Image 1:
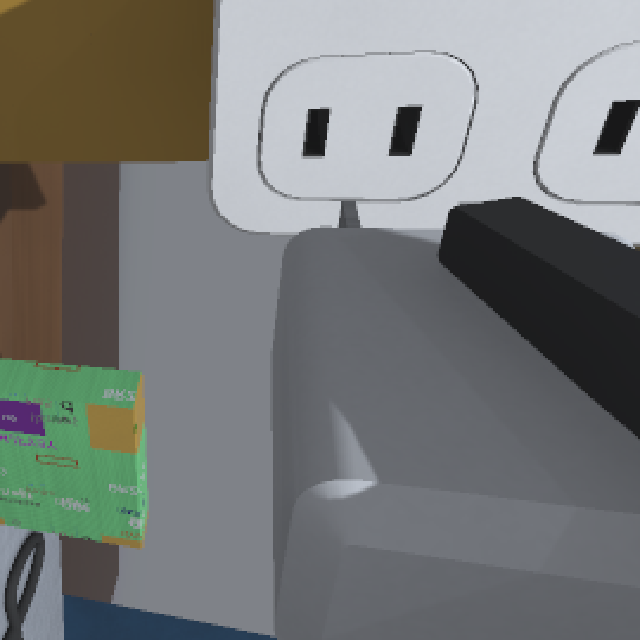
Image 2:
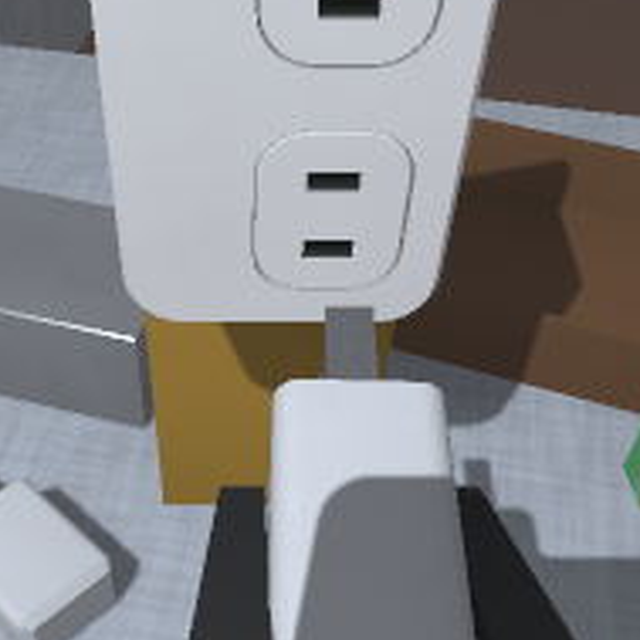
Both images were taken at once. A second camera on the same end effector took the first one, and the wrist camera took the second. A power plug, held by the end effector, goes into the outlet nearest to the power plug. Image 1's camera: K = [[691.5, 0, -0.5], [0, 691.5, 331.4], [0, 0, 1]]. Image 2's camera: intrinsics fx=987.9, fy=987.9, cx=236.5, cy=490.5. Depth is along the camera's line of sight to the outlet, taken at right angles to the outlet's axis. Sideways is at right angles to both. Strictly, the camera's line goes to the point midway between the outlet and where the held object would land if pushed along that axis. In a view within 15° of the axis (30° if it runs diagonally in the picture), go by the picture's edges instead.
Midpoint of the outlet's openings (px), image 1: [359, 132]
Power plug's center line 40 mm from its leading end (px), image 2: [355, 594]

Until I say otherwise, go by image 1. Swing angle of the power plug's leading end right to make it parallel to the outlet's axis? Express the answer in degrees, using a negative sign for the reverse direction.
1
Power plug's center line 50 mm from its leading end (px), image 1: [508, 542]
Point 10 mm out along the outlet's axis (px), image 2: [334, 258]
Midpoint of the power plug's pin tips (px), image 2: [344, 344]

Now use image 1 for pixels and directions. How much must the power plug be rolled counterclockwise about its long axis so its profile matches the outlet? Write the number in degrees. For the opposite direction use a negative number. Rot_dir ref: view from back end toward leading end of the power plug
0

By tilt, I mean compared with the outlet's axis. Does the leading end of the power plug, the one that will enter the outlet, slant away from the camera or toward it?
away
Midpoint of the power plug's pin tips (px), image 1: [400, 224]
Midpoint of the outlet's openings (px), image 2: [330, 217]
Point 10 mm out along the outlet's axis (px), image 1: [365, 157]
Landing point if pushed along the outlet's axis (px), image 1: [375, 132]
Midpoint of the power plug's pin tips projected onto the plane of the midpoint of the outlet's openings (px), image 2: [331, 205]
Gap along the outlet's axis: 30.6 mm

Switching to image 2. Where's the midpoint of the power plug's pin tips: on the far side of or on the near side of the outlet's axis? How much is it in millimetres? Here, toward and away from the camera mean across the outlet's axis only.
Near side, 2.2 mm

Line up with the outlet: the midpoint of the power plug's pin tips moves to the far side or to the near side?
Far side
